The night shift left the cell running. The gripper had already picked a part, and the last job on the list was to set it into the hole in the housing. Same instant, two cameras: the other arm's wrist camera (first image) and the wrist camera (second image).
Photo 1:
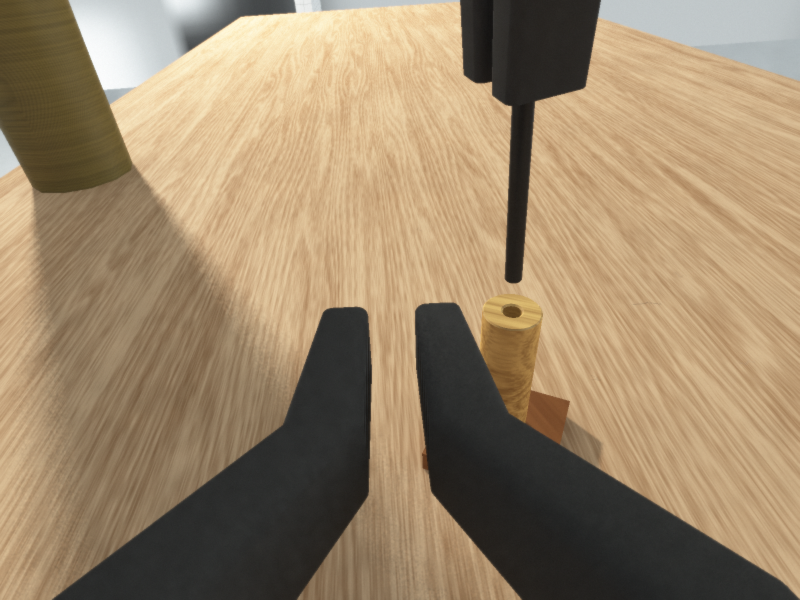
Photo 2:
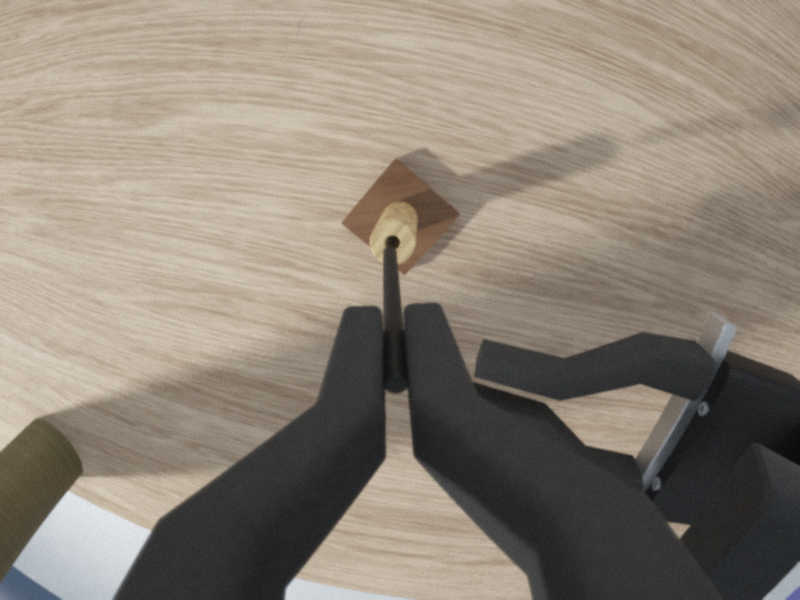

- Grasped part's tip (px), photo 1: (513, 278)
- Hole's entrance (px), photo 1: (512, 310)
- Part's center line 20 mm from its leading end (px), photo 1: (517, 214)
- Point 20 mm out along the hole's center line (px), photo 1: (519, 248)
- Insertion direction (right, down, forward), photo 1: [0.05, 0.80, 0.60]
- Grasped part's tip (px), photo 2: (389, 252)
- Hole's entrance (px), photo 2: (392, 242)
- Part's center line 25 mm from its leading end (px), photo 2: (391, 284)
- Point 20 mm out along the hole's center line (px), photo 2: (388, 258)
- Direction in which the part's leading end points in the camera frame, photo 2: [-0.04, -0.45, 0.89]
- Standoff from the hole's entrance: 10.8 mm
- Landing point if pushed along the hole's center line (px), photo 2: (392, 244)
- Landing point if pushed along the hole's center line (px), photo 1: (509, 310)
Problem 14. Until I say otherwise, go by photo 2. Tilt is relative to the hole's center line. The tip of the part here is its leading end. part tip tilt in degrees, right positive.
-5
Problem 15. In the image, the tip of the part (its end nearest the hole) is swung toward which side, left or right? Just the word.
left
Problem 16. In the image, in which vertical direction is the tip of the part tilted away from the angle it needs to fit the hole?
Up
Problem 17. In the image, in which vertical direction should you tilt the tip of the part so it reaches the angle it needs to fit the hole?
Down
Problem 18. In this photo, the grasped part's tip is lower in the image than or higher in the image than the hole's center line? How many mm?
0.7 mm lower
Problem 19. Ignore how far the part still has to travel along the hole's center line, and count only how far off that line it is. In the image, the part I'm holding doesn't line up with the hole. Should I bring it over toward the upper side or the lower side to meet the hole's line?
upper
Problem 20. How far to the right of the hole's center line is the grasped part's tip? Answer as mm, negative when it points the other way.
-0.2
